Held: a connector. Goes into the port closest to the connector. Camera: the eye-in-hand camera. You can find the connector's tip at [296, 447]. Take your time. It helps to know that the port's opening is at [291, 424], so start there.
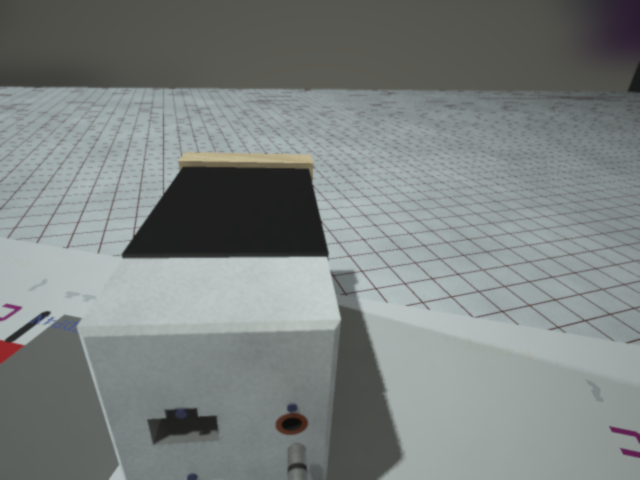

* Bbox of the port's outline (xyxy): [281, 417, 302, 430]
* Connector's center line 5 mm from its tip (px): [297, 473]
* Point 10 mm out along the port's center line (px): [293, 476]
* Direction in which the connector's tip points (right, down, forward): [-0.09, -0.46, 0.88]
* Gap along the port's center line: 3 mm
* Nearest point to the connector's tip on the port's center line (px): [292, 436]
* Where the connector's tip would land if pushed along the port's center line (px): [296, 434]
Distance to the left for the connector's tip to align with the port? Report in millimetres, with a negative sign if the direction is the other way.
1
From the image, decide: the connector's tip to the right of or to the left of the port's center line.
Right
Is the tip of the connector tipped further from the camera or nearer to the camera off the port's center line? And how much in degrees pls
0°
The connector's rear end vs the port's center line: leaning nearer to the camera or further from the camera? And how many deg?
0°
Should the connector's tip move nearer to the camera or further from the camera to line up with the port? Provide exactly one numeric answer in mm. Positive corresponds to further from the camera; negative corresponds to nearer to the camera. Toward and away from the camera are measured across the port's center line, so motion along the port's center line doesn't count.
-3
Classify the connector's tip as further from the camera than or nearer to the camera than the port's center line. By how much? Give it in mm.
Further, 3 mm
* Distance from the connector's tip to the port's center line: 3 mm
